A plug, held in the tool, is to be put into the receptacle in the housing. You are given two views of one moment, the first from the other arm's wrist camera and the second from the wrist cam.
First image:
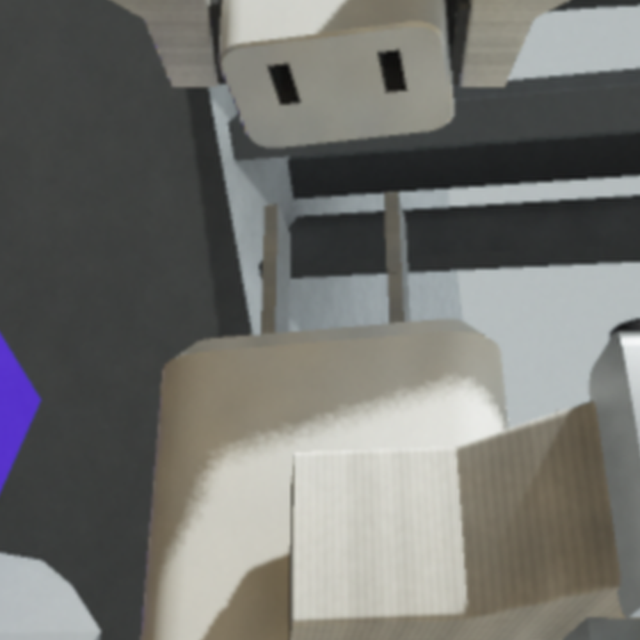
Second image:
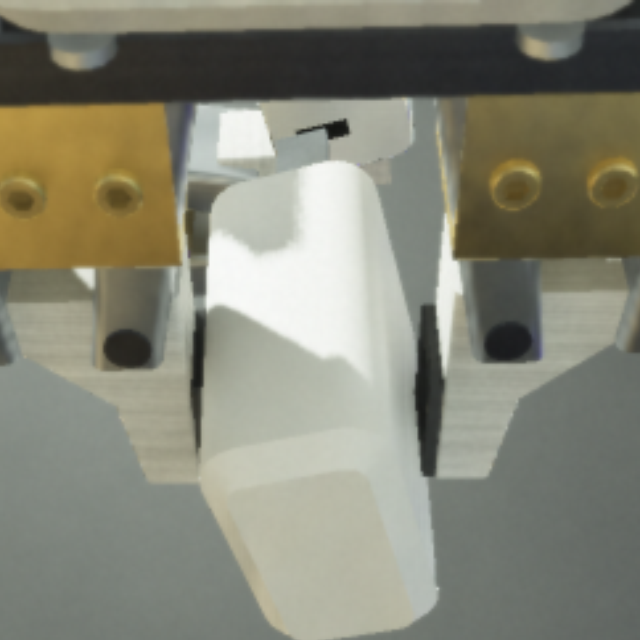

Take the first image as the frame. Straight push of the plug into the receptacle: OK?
Yes. It's lined up and straight, so slide it straight in.
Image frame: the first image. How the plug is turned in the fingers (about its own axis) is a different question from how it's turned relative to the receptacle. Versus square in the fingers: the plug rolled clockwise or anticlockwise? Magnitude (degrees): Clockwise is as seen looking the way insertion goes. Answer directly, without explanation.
anticlockwise, 14°
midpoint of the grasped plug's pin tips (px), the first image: [335, 212]
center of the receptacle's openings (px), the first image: [338, 78]
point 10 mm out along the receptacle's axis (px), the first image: [339, 148]
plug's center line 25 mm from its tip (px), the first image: [338, 433]
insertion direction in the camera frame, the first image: [-0.01, -0.85, 0.53]
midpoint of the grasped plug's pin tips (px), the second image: [314, 179]
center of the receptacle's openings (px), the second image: [311, 92]
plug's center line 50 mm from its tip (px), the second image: [323, 472]
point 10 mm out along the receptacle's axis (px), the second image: [312, 137]
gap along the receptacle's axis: 18.4 mm
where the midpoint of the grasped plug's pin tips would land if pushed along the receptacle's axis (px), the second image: [312, 95]
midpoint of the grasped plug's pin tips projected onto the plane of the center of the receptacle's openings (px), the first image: [334, 79]
